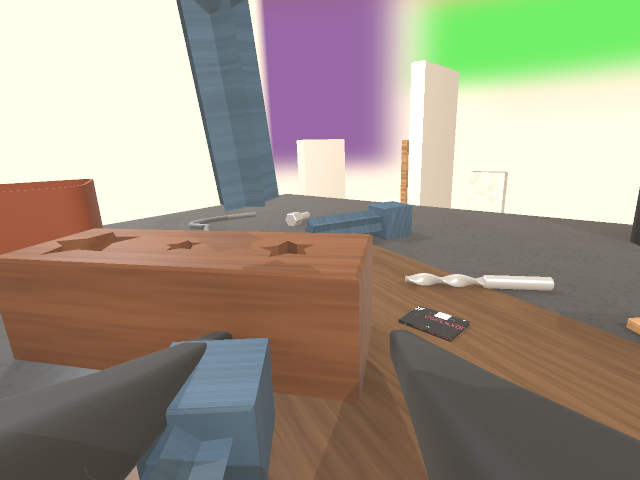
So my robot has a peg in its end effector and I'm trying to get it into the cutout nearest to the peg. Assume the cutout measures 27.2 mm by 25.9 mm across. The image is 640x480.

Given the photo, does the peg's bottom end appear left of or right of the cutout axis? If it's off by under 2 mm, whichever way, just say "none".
left

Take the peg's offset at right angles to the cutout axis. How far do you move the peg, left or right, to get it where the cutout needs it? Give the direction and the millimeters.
15.8 mm right

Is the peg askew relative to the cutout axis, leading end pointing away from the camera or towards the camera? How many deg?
away, 3.9°

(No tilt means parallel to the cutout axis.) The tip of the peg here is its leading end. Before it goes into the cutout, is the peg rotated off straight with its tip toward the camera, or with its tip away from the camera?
It's rotated with its tip away from the camera.

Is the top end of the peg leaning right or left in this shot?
Left.

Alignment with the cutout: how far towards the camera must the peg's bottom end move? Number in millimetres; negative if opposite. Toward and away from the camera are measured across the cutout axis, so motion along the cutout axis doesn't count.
-7.4

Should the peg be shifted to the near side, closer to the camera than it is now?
No

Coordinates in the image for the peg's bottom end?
(248, 202)

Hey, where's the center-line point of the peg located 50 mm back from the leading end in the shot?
(224, 75)

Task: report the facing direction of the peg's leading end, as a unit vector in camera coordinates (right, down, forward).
[0.11, 0.93, 0.34]

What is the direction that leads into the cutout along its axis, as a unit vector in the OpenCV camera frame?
[0.04, 0.96, 0.26]

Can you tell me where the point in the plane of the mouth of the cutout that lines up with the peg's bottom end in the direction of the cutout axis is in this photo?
(253, 255)

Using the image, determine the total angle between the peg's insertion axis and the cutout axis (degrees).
6.5°
